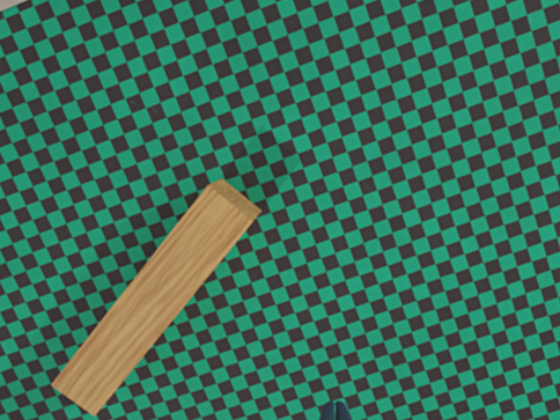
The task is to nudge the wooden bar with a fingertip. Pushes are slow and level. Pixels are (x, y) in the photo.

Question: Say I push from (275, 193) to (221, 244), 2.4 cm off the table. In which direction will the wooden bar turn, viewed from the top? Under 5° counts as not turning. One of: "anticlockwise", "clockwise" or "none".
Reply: none
